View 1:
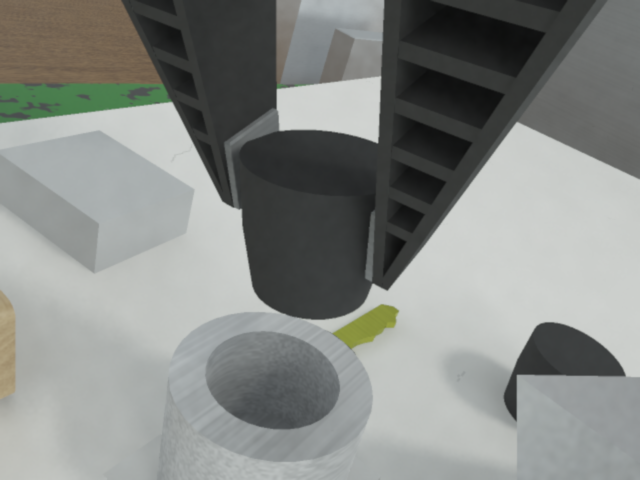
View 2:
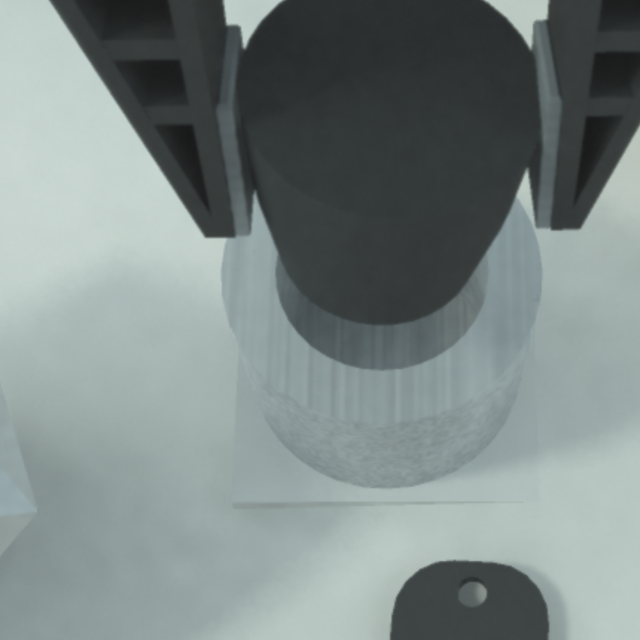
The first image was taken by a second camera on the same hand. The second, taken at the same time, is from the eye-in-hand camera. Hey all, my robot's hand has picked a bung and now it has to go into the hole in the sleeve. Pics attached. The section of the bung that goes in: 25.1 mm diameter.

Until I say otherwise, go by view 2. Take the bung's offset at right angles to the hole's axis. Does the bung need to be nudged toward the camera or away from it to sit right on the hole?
Away from it
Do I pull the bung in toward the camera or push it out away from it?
Push it out away from the camera, 5.1 mm.
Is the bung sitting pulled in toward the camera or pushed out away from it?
Pulled in toward the camera, 5.1 mm.
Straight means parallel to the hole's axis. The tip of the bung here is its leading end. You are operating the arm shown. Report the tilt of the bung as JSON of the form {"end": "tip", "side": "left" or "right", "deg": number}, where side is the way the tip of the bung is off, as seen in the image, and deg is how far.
{"end": "tip", "side": "left", "deg": 4.7}
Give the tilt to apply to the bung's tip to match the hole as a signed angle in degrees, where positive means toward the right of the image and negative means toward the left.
+4.7°
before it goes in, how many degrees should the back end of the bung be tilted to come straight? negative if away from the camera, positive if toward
+4.7°
